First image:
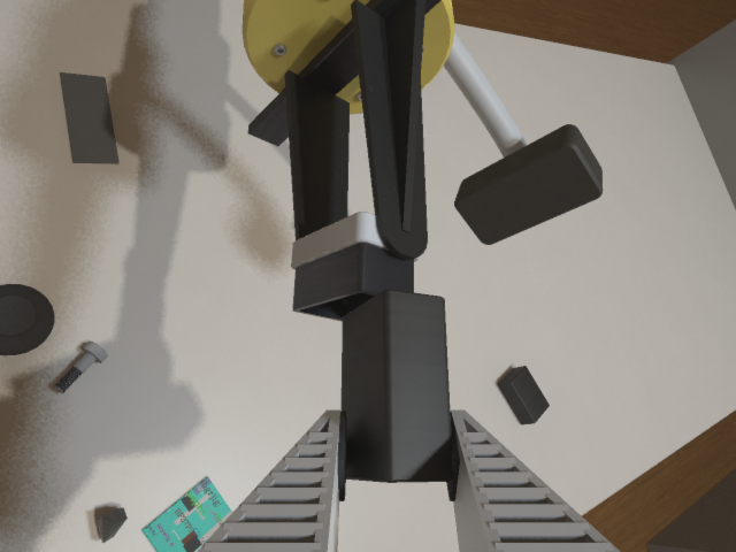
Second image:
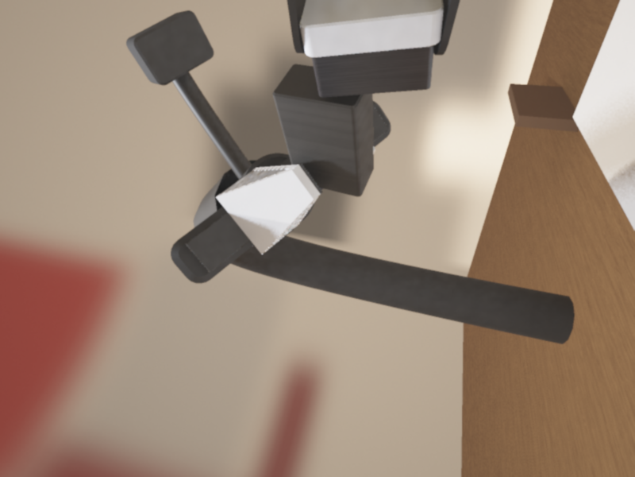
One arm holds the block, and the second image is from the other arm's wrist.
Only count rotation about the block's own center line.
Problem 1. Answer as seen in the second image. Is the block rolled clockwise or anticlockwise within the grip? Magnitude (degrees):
Anticlockwise, 24°
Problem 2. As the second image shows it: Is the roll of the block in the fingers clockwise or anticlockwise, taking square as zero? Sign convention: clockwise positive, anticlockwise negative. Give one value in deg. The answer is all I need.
-24
